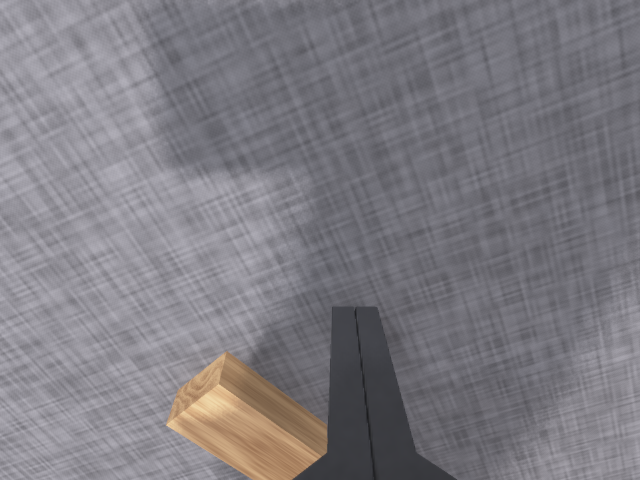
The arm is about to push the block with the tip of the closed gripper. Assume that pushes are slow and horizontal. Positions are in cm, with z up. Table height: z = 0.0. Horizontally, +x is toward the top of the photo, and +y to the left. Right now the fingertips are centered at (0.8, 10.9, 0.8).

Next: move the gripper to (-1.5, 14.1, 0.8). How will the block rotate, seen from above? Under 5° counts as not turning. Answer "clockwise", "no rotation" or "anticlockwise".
anticlockwise

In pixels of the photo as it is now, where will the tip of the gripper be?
(235, 408)

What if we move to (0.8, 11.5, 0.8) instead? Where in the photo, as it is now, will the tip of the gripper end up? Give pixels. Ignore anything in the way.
(331, 342)

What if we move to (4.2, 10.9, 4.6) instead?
(377, 334)
